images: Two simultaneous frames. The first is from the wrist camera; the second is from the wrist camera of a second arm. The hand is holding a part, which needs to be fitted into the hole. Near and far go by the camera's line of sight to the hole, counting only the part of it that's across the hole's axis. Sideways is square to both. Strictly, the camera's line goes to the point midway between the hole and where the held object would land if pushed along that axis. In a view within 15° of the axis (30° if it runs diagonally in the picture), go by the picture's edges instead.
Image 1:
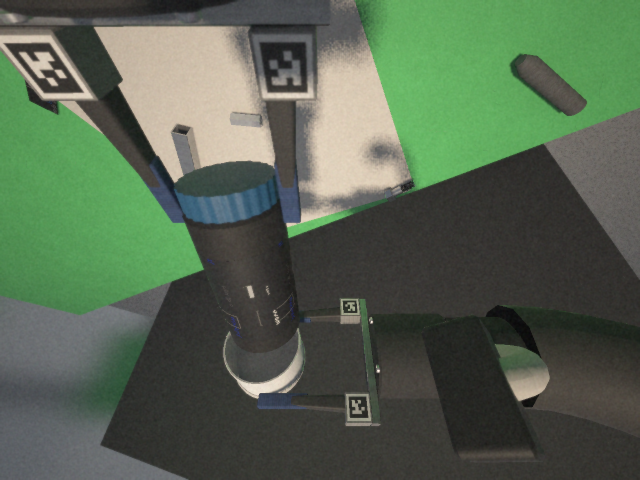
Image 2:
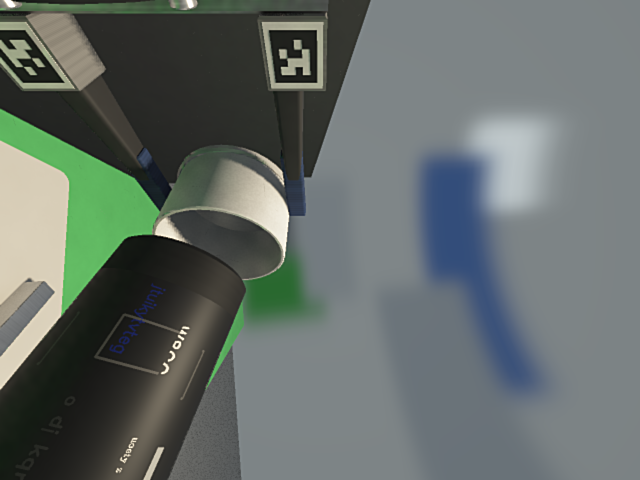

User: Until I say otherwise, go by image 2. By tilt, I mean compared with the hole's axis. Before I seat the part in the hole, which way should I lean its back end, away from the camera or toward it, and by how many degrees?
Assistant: Toward the camera, by 7 degrees.

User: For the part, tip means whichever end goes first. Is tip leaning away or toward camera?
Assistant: toward

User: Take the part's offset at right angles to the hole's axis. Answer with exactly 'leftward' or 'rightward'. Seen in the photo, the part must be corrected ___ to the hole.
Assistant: rightward

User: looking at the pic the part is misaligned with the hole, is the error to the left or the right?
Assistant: to the left

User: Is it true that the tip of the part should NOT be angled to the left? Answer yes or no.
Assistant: no

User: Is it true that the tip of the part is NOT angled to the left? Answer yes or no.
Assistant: yes
